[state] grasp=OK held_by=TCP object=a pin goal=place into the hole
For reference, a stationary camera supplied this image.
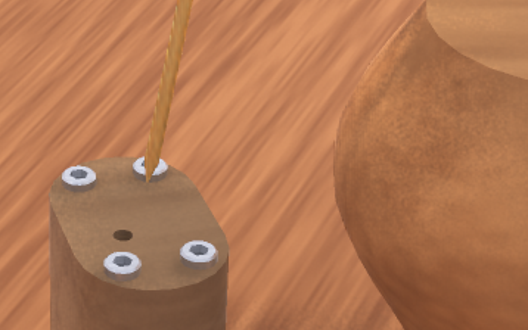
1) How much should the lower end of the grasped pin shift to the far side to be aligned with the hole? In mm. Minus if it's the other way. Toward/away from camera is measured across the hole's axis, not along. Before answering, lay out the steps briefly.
Tip at (147, 181), hole at (122, 235)
Gap along the axis ≈ 8.1 mm
Pushed straight in, it lands at (146, 232)
Its miss has a component of 3.6 px to the far side
Scale that way ≈ 4.21 px/mm
Offset = 3.6 / 4.21 = 0.9 mm
Final answer: -0.9

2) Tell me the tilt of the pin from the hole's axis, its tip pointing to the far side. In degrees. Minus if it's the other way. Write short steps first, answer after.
If it were straight, the pin would be seen about 57° from end-on
It's seen about 69° from end-on
Its top leans 69 - 57 = 12° to the far side, so its tip points to the near side
Final answer: -12

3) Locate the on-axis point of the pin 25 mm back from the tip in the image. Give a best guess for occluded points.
(184, 4)

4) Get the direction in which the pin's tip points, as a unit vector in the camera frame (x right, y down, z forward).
[-0.15, 0.94, 0.31]

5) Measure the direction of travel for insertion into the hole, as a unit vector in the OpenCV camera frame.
[0.04, 0.88, 0.47]

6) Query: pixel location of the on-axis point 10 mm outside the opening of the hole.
(123, 172)

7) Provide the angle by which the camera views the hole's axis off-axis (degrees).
56 degrees
